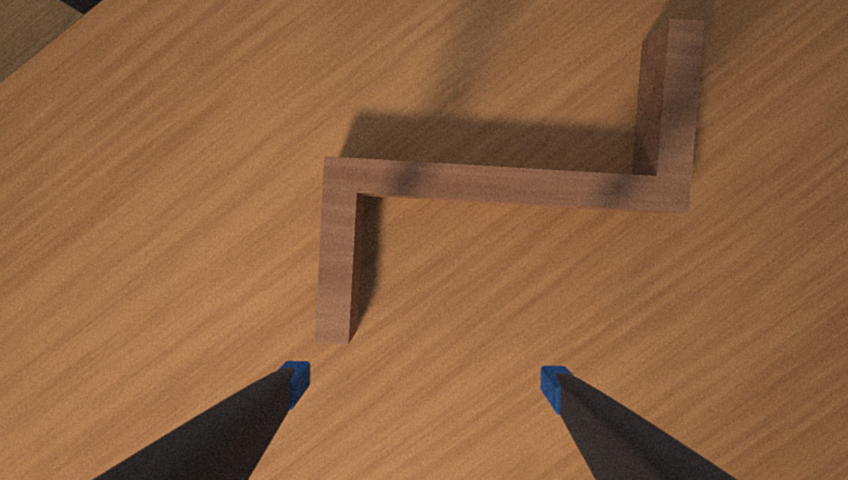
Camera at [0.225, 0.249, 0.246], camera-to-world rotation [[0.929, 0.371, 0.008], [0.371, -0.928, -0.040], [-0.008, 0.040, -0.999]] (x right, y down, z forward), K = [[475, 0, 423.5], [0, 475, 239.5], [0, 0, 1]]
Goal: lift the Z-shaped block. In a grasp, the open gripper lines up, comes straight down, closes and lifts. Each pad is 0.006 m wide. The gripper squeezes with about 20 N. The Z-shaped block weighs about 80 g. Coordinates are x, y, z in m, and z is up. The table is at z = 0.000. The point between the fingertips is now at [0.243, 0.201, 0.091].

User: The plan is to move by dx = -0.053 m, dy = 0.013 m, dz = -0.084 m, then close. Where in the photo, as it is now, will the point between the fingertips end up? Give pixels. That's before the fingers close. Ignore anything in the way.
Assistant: [337, 259]

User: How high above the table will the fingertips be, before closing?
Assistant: 0.007 m

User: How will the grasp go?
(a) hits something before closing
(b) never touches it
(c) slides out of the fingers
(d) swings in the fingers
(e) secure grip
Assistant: e

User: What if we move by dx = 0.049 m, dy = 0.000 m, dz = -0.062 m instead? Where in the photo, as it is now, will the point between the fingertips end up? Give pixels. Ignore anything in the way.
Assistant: [523, 370]

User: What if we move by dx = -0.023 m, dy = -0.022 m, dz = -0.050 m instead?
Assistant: [359, 365]

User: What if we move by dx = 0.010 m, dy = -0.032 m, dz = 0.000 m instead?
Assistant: [416, 474]

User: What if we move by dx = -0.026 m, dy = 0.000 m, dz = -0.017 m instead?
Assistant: [360, 334]
